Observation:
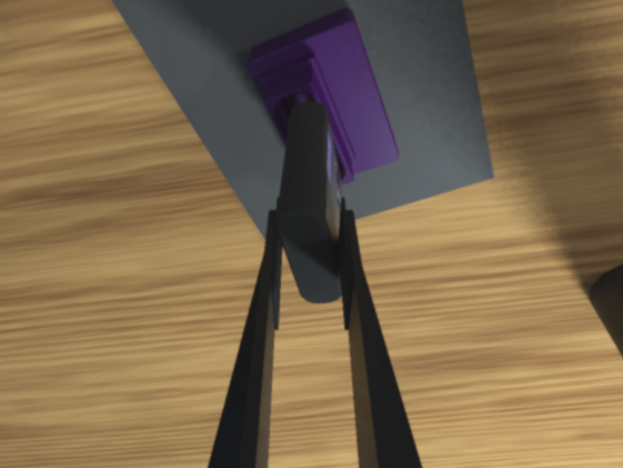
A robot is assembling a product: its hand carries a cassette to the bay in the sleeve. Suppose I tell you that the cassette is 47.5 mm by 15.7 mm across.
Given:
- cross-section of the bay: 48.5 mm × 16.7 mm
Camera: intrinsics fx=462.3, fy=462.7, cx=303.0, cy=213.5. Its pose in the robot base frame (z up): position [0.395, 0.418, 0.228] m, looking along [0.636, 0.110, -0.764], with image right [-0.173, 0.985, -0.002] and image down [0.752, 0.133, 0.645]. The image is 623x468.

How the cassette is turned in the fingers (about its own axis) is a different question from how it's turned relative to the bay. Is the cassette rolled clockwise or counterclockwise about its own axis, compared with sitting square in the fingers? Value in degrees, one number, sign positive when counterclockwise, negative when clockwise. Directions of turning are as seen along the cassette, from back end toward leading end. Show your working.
Across its leading end, its midline runs from (301, 150) to (332, 146)
Square in the fingers, that would run from (301, 147) to (332, 148)
So it's rolled about 12° counterclockwise
Final answer: 12
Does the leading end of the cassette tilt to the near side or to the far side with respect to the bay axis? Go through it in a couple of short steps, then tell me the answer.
Leading end at (317, 148)
50 mm back along its center line: (313, 229)
If it were straight, that would be at (319, 223)
The difference has a component of 6.1 px to the far side
At about 2.08 px/mm, that's 6.1 / 2.08 = 2.9 mm
Its back end leans asin(2.9 / 50) = 3° that way, so its leading end points to the near side
Final answer: Near side
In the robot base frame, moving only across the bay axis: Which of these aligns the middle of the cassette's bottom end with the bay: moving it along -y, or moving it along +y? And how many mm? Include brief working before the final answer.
Move right ≈ -2.5 mm, along [-0.21, 0.98, 0.00]
Move to the far side ≈ 1.1 mm, along [0.98, 0.21, 0.00]
y: -2.5 × 0.98 + 1.1 × 0.21 = -2.2 mm
Final answer: -y, 2.2 mm
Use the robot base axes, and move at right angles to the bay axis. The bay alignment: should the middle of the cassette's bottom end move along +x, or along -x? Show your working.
Move right ≈ -2.5 mm, along [-0.21, 0.98, 0.00]
Move to the far side ≈ 1.1 mm, along [0.98, 0.21, 0.00]
x: -2.5 × -0.21 + 1.1 × 0.98 = 1.6 mm
Final answer: +x
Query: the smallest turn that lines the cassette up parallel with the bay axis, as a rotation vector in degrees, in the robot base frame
[-2, -4, 0]
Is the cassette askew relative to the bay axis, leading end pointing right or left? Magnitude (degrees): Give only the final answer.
Right, 3°
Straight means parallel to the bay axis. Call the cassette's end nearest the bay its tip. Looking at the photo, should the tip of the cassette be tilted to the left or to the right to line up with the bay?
To the left.
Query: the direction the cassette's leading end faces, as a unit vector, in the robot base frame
[-0.07, 0.04, -1.00]
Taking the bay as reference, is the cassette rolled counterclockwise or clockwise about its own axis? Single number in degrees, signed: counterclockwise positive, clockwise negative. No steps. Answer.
-10
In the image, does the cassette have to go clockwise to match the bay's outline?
No.
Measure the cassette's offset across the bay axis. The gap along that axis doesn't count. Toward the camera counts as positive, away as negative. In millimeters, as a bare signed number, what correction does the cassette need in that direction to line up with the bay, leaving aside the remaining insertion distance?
-1.1
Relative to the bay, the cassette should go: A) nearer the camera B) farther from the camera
B
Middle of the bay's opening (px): (311, 143)
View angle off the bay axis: 32°
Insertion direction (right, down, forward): [0.00, -0.65, 0.76]
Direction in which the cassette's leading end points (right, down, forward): [0.05, -0.69, 0.72]
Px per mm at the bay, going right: 2.2
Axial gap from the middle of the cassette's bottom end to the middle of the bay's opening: 5.7 mm
